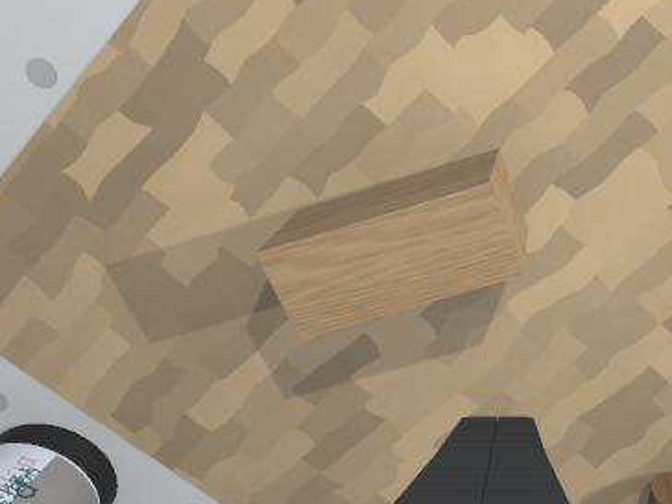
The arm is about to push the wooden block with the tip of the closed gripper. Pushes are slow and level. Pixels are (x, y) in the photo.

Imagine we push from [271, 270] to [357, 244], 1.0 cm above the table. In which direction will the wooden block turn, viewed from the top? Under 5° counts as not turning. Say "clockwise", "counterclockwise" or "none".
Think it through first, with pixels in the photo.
In the photo, it goes mostly right.
The center of mass is at [403, 240]. Projected to the push's height, it's at [409, 228].
The push's line passes through the center of mass.
Pushing right, through the center of mass, slides it with almost no turn.
Answer: none
